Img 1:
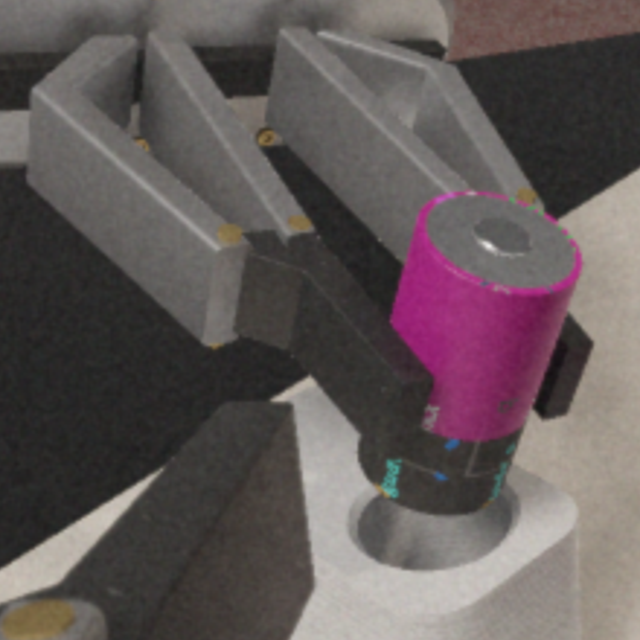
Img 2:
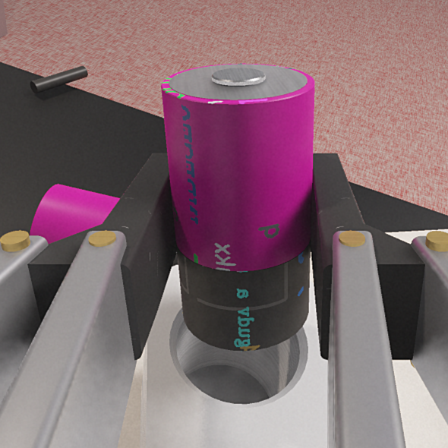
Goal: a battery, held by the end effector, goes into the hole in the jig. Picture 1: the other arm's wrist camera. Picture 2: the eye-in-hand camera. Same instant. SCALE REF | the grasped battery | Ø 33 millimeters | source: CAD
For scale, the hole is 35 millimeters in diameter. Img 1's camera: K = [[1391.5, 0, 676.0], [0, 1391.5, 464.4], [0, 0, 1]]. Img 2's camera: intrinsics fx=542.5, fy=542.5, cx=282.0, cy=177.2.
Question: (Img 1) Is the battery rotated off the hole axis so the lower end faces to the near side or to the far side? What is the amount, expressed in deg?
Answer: Far side, 8°
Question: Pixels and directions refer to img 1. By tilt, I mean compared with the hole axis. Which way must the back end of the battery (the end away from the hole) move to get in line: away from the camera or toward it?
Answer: Away from the camera
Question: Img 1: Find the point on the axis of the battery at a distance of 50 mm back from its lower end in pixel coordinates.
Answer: (487, 284)
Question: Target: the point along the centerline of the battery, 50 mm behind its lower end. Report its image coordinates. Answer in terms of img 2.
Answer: (240, 128)
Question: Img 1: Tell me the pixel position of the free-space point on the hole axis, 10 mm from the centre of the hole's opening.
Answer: (430, 479)
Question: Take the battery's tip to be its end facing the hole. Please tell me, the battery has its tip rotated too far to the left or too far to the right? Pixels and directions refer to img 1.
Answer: Too far to the left.
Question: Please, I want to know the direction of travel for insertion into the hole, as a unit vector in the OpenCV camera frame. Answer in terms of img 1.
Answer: [-0.02, 0.80, 0.61]
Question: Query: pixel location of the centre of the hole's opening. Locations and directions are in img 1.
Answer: (434, 514)
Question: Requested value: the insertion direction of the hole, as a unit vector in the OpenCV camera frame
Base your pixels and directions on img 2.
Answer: [-0.20, 0.75, 0.63]
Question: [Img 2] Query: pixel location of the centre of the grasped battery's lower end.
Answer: (246, 307)
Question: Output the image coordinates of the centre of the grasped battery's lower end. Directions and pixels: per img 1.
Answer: (431, 463)
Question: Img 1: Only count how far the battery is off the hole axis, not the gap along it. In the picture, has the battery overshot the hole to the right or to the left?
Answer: It has overshot to the right.
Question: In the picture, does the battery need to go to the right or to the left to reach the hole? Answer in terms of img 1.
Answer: It needs to go to the left.
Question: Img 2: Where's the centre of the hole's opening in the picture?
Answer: (240, 340)
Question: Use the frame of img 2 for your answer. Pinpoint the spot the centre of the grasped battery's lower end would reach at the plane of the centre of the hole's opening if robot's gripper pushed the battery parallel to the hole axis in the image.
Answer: (238, 338)
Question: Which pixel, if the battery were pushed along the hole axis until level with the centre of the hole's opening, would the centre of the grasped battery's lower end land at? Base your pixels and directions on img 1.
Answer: (437, 514)
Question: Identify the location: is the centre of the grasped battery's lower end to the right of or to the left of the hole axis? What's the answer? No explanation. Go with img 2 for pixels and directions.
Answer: Left
